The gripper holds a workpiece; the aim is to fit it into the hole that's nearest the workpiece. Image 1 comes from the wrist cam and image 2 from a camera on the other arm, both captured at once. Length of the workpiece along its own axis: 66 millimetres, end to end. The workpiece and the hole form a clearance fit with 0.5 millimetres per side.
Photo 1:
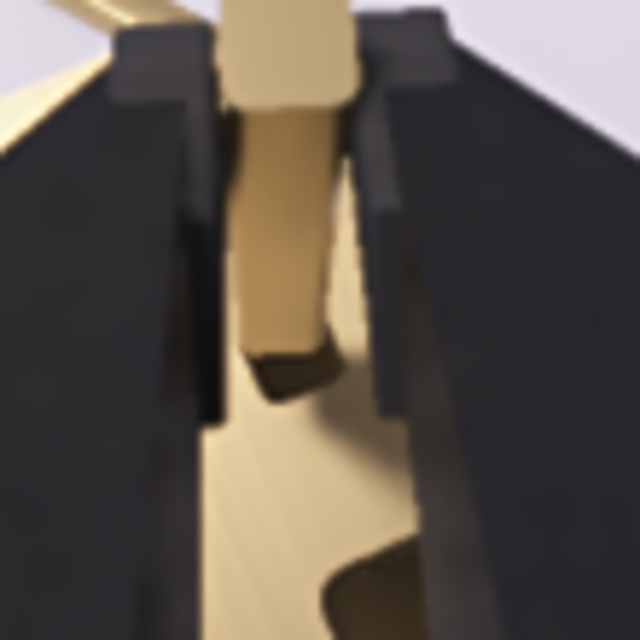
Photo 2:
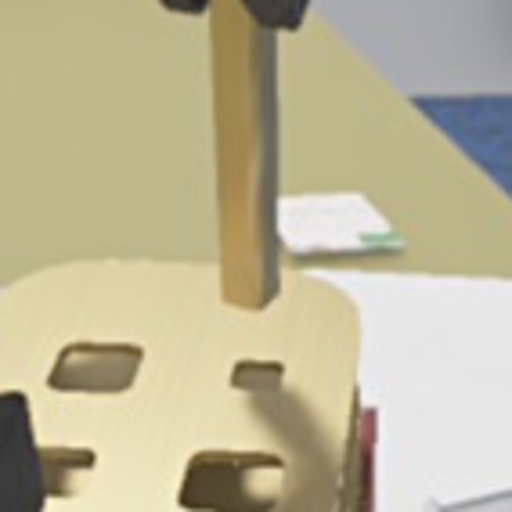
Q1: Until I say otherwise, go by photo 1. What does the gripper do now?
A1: Roll the workpiece 21° counterclockwise, as seen from its back end. Move the workpiece 0.9 mm right and 0.9 mm down in the image. Then push it straight in.
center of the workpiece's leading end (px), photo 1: (279, 309)
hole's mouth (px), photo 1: (291, 350)
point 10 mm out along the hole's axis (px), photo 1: (290, 329)
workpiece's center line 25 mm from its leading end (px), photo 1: (281, 232)
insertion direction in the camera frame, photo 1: [0.04, 0.29, 0.96]
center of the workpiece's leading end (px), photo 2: (250, 296)
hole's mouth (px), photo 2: (257, 375)
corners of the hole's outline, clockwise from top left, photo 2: (234, 358), (287, 361), (280, 392), (226, 389)
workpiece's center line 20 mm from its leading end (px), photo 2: (247, 179)
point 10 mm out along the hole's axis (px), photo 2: (254, 323)
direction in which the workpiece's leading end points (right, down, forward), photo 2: [0.00, 0.79, 0.62]
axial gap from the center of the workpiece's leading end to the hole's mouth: 14.1 mm
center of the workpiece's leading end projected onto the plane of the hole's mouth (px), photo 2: (255, 370)
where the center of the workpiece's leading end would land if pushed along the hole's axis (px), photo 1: (280, 341)
